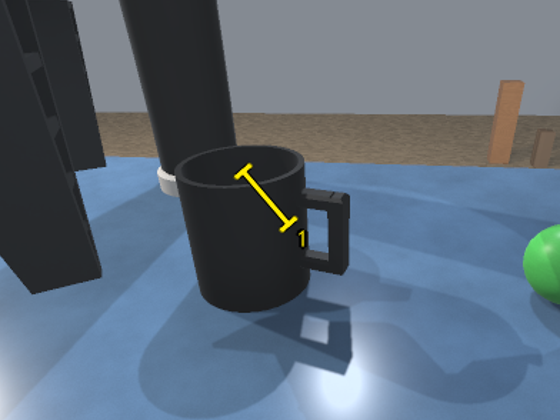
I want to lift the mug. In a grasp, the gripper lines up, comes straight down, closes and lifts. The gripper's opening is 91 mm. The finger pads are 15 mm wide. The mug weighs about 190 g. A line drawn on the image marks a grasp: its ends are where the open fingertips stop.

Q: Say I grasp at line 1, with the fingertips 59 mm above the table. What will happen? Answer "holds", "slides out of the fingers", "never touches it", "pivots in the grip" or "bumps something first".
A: holds
